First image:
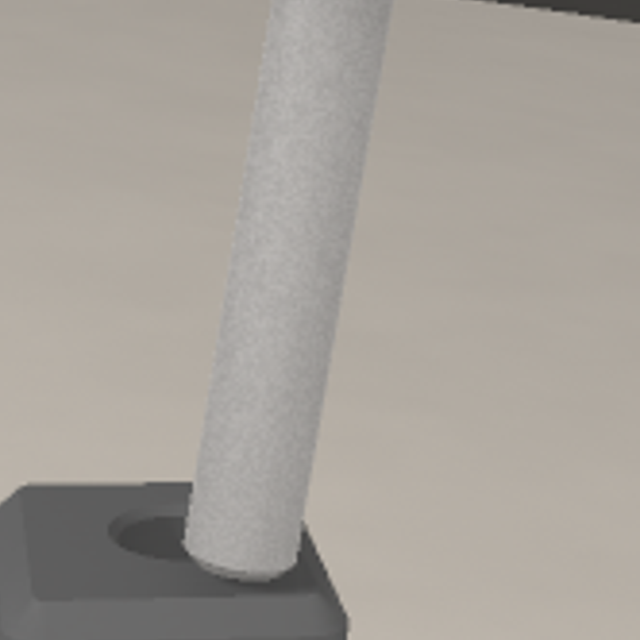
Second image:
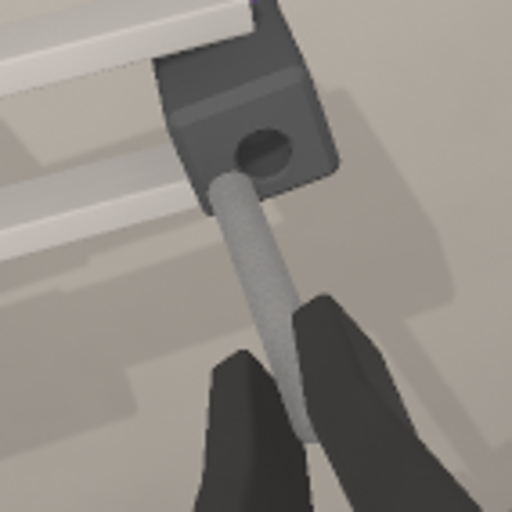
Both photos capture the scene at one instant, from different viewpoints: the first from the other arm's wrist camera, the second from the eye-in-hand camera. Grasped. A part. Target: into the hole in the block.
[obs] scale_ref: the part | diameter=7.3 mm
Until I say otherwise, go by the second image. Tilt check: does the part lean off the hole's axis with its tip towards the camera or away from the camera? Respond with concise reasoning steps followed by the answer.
If it were straight, the part would be seen about 34° from end-on
It's seen about 41° from end-on
Its back end leans 41 - 34 = 7° away from the camera, so its tip points towards the camera
Answer: towards

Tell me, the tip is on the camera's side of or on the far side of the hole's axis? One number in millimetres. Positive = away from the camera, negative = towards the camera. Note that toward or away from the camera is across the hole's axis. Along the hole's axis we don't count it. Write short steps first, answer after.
The second image: tip at x=228, y=186, hole at x=264, y=156
The first image: tip at x=237, y=564, hole at x=183, y=531
Let g be the gap along the axis, d the offset away from the second image's camera, and s the offset to the right in the second image
s ≈ -6.9 mm
In the second image it looks 2.6 mm out along the axis: 0.55 g + 0.84 d + 0.03 s = 2.6
In the first image it looks -2.0 mm out along the axis: 0.93 g + 0.03 d + 0.37 s = -2.0
Solving: g = 0.5 mm, d = 3.0 mm
Answer: 3.0
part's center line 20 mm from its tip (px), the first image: x=289, y=260
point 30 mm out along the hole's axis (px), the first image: x=199, y=86
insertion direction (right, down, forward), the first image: [-0.05, 0.96, 0.28]
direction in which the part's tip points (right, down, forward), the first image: [-0.16, 0.96, 0.21]
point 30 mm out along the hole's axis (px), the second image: x=304, y=268
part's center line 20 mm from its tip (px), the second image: x=261, y=269
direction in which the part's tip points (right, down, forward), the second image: [-0.21, -0.62, 0.76]
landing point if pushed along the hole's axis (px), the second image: x=228, y=184
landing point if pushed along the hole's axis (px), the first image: x=237, y=572
